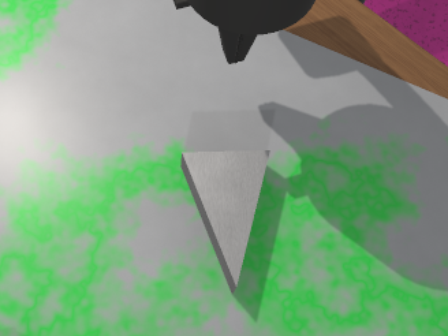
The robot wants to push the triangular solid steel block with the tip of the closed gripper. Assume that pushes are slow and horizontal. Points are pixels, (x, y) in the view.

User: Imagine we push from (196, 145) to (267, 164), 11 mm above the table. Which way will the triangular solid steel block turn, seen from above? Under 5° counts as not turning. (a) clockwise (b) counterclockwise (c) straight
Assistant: a

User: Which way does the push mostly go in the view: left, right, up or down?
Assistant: right
